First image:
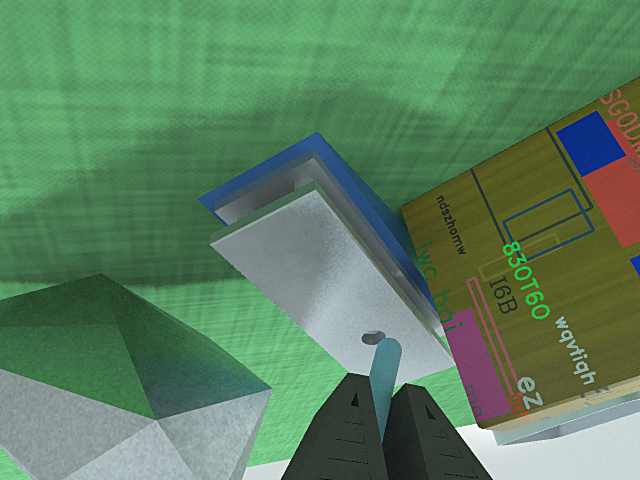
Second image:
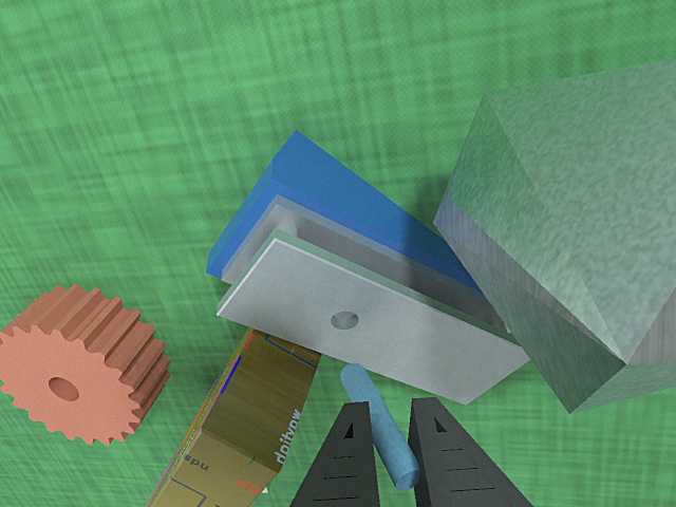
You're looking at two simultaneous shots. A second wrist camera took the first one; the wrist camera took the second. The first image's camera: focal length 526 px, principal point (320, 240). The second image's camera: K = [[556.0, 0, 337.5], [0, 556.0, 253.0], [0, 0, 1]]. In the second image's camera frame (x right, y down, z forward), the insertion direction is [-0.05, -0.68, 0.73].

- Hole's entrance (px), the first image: (373, 337)
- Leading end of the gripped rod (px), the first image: (391, 341)
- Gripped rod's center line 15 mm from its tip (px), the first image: (378, 393)
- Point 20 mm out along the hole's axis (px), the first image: (384, 408)
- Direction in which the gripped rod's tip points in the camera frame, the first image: [0.29, -0.63, 0.72]
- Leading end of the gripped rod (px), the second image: (349, 367)
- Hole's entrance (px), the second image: (344, 320)
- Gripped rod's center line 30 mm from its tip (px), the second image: (409, 479)
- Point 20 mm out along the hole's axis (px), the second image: (350, 396)
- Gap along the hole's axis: 7 mm
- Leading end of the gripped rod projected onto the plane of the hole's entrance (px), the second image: (347, 343)
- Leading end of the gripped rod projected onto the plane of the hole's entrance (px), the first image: (387, 318)
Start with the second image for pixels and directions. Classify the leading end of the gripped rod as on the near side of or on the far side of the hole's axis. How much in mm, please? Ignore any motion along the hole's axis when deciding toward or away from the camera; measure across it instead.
Far side, 8 mm
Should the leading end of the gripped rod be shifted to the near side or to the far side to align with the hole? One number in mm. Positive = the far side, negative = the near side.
-8
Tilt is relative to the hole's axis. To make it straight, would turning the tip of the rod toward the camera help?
Yes
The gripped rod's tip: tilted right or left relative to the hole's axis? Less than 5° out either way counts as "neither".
Left
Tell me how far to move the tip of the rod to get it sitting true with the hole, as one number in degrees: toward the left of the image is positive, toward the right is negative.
-19°
